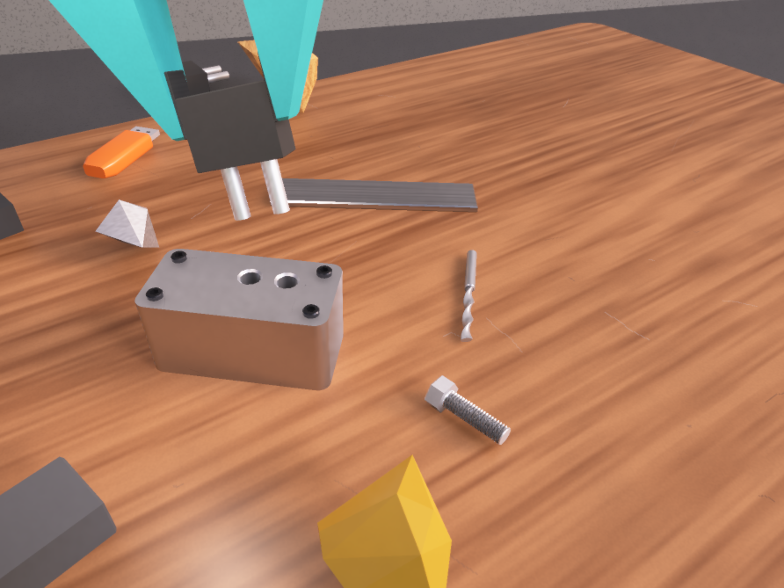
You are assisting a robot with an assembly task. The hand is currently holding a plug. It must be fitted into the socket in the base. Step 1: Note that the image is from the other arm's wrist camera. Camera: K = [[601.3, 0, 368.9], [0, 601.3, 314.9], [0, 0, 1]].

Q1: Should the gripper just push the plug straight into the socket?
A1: Not yet. Tilt the plug's tail end 8° right and 20° to the near side, pivoting on its tip. Shift the plug 1.2 mm to the far side. Then slide it straight in.
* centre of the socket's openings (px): (268, 278)
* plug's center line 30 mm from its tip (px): (233, 107)
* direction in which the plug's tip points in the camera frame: [0.19, 0.90, 0.39]
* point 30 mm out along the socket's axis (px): (258, 195)
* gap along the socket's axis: 24.2 mm
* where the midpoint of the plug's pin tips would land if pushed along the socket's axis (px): (270, 280)
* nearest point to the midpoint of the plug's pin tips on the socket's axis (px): (260, 212)
